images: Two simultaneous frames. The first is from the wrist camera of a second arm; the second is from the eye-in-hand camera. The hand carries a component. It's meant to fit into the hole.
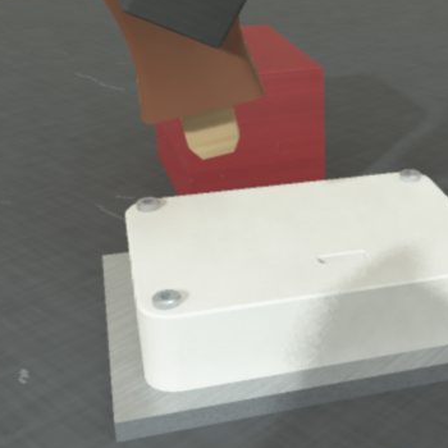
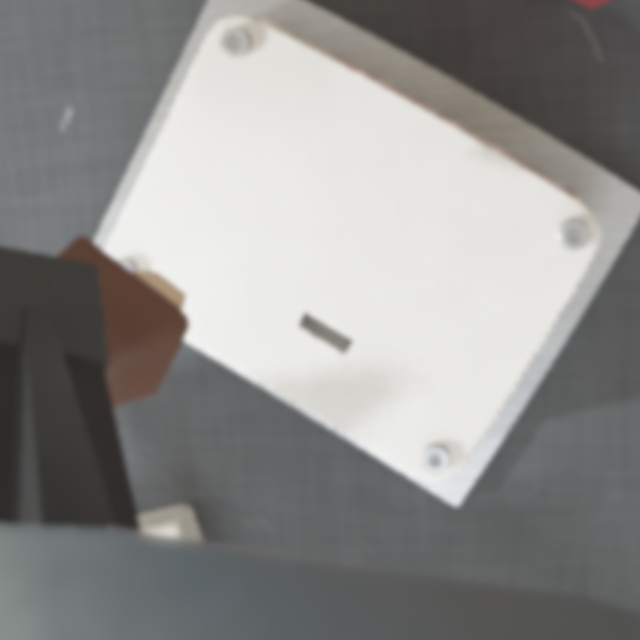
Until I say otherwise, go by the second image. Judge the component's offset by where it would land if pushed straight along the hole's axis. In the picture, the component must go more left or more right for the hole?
More right
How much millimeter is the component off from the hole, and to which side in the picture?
23 mm to the left
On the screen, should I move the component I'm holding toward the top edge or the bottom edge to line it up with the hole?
bottom
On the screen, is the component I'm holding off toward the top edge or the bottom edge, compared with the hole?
top
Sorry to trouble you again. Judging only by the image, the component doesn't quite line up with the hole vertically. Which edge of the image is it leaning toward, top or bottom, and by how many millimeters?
Top, 11 mm
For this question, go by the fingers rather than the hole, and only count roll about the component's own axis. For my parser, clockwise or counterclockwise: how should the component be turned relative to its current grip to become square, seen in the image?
counterclockwise
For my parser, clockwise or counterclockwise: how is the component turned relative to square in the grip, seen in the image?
clockwise
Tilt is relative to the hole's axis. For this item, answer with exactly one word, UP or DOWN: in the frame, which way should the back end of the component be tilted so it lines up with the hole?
UP
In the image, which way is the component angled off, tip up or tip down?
Tip up
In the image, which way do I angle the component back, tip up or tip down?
Tip down
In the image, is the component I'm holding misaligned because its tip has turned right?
Yes
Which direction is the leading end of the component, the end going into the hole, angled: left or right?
right
